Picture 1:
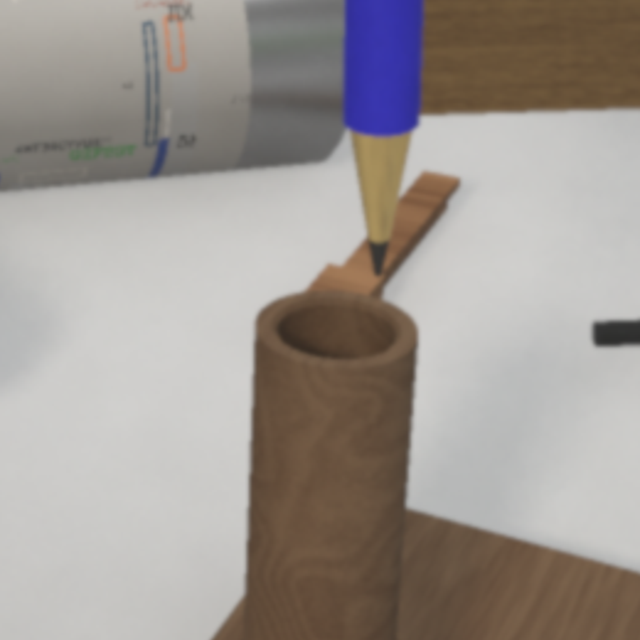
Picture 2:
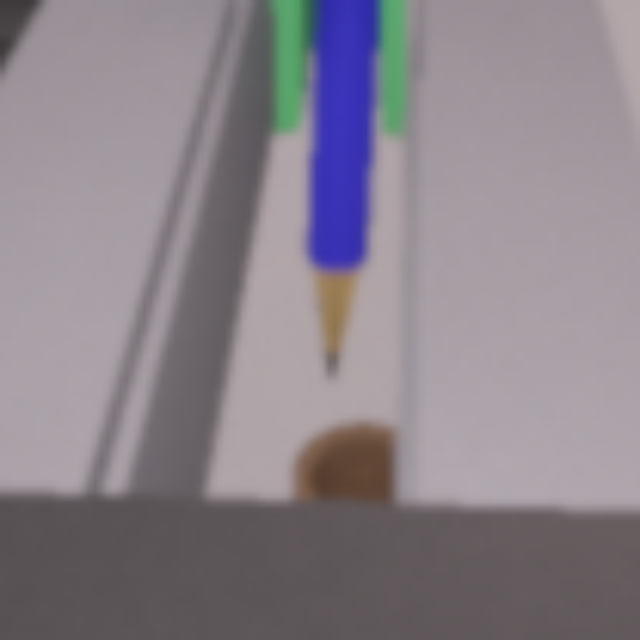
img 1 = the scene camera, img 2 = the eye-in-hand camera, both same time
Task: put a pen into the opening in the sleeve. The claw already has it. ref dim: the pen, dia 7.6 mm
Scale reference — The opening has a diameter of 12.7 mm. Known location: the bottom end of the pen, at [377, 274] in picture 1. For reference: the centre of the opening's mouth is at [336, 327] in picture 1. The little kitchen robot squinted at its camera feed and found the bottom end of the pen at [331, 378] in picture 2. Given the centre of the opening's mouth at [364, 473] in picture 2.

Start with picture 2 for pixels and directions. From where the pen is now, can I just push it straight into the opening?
No. Tilt the pen's back end 2 degrees left, pivoting on its bottom. Shift the pen 4.0 mm right and 5.1 mm closer to the camera. Then guide it straight in.
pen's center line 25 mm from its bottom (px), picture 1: [382, 52]
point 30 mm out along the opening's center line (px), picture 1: [350, 72]
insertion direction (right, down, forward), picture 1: [0.04, 0.91, 0.41]
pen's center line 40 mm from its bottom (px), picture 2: [345, 82]
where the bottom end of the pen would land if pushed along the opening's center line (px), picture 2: [331, 443]
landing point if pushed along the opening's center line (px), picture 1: [372, 353]
